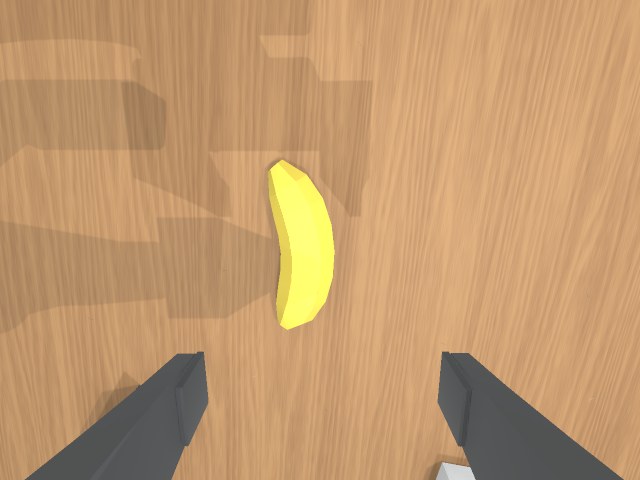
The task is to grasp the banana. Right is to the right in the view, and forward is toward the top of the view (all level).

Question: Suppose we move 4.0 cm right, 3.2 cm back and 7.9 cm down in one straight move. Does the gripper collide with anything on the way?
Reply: No.
